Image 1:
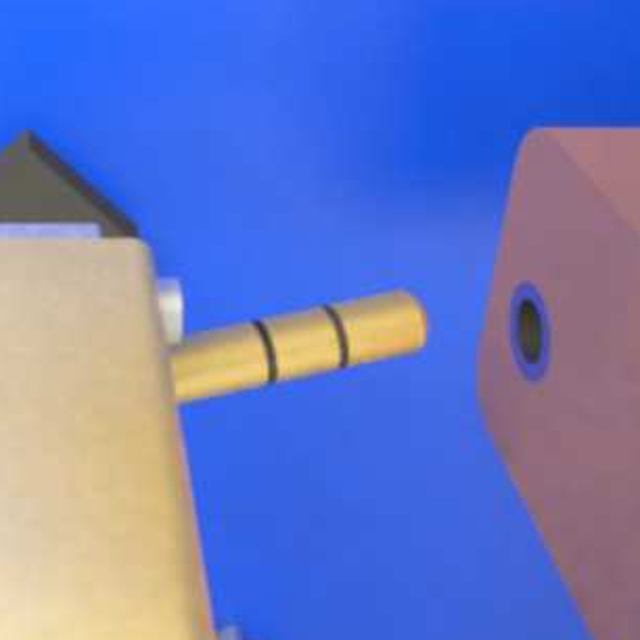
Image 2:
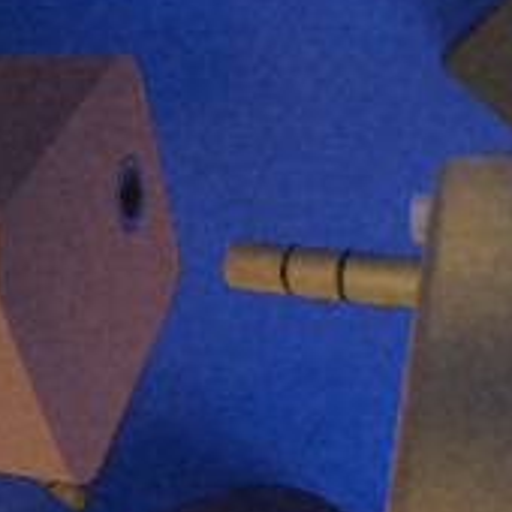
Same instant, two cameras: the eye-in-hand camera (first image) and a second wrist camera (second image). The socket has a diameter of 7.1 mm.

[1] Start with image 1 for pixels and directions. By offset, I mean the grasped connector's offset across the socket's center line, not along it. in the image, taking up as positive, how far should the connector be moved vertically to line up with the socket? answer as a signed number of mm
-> -1.3 mm
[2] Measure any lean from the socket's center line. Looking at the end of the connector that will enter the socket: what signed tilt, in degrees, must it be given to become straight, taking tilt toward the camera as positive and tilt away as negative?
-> 7°
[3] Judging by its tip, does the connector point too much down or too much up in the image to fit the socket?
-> up
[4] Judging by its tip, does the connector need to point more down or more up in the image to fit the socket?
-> down
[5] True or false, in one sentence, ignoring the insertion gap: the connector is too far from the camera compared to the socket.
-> False, it is not too far from the camera.
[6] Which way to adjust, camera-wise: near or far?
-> Far.
